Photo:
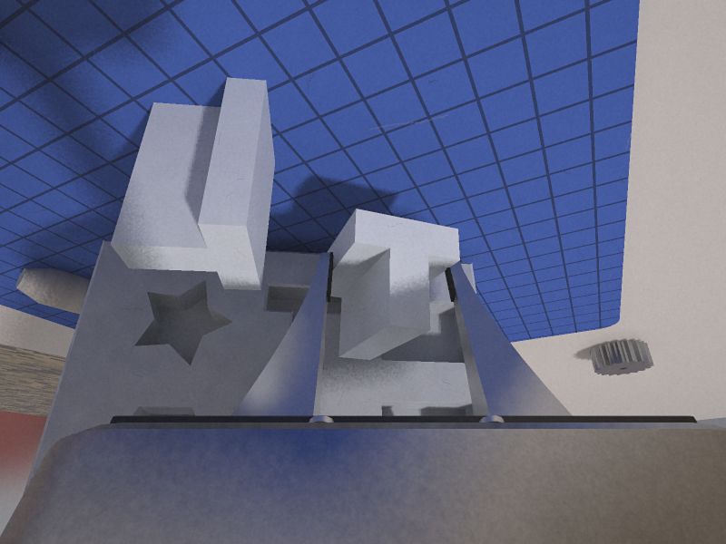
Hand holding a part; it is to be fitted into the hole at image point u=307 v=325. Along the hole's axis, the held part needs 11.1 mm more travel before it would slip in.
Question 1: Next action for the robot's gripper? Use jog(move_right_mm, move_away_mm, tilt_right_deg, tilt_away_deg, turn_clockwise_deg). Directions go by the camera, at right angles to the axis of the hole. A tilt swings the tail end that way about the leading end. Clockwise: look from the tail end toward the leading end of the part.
jog(-18.4, -4.1, -12, 5, -1)
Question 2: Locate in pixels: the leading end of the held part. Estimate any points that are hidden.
(356, 314)
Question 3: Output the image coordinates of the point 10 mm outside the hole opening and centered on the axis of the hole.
(308, 315)
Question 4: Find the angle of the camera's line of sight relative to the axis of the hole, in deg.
21°
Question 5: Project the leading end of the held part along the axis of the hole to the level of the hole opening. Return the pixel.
(352, 325)
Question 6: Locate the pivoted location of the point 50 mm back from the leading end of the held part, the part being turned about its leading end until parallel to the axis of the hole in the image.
(377, 251)
